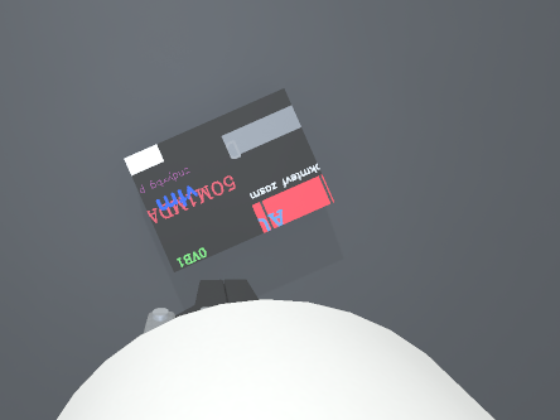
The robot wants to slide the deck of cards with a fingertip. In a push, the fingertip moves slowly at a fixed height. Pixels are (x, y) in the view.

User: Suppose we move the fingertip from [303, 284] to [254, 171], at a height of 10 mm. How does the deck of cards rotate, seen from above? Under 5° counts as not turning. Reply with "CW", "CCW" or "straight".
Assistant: CCW
